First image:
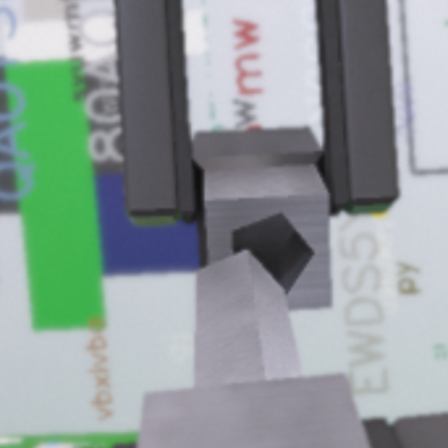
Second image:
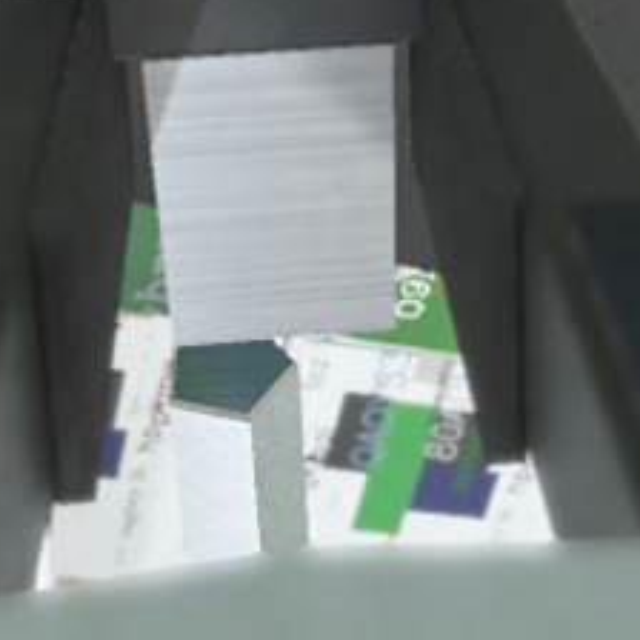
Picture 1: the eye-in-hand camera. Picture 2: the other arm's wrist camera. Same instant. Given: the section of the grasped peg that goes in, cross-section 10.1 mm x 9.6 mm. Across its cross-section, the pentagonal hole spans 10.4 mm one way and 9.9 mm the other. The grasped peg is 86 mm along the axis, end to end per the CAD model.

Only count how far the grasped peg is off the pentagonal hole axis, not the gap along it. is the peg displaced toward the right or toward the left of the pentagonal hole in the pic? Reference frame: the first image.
toward the left

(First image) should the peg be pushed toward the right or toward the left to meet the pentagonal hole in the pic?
toward the right

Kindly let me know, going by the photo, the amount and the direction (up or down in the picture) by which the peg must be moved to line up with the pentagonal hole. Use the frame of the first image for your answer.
Up, 1.8 mm
